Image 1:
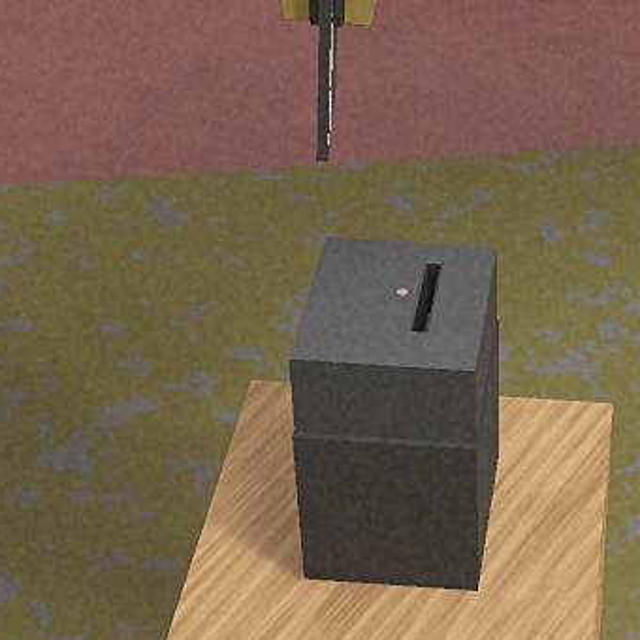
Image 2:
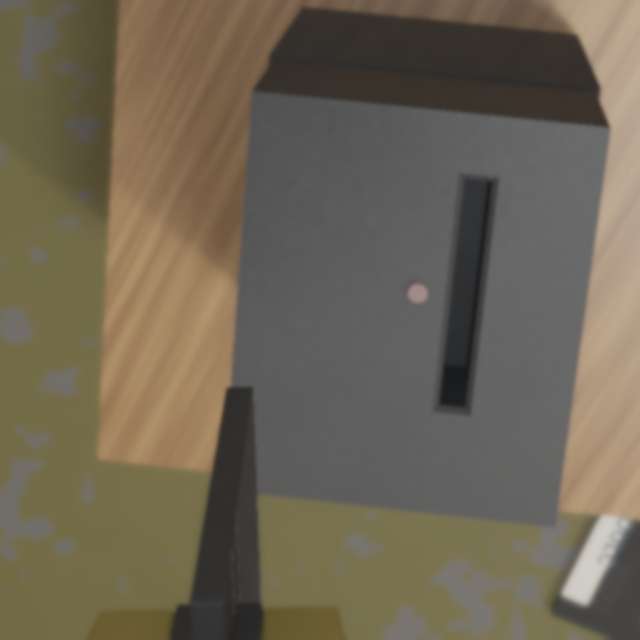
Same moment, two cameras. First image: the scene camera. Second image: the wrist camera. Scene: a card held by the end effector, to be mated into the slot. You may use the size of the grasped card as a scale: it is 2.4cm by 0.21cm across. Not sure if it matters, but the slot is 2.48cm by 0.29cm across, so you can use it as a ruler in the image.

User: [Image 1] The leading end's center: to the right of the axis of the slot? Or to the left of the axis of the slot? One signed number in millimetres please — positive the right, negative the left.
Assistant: -18
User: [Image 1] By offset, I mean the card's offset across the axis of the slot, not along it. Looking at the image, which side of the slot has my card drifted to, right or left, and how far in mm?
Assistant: Left, 18 mm
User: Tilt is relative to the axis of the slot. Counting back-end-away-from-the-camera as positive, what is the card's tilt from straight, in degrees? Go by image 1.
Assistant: -1.9 degrees
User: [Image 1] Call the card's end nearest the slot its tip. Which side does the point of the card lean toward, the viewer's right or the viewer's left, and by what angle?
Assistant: The viewer's left, 4.2°
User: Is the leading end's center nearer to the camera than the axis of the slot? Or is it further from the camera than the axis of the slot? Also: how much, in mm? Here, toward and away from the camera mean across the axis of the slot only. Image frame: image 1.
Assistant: nearer, 5 mm
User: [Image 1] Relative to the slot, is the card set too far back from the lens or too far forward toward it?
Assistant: Too far forward toward the lens, 5 mm.
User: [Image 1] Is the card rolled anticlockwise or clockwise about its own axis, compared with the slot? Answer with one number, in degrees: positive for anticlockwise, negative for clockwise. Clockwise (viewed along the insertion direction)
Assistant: 6.1
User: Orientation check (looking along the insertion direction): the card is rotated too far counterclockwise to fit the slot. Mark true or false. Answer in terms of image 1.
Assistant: True
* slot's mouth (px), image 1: [426, 294]
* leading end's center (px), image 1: [326, 126]
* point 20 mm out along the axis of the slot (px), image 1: [424, 208]
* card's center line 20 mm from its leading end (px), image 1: [328, 27]
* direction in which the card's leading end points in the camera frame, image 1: [-0.10, 0.72, 0.68]
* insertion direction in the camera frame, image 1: [-0.03, 0.75, 0.67]
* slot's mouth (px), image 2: [464, 297]
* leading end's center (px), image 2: [245, 524]
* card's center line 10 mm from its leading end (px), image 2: [237, 589]
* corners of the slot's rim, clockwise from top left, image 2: [464, 179], [492, 182], [465, 410], [438, 407]
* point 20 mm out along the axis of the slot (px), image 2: [464, 367]
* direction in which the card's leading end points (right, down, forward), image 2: [-0.01, -0.31, 0.95]
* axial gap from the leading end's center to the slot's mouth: 41 mm
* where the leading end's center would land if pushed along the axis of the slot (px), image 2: [297, 348]
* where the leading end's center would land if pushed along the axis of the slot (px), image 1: [337, 310]
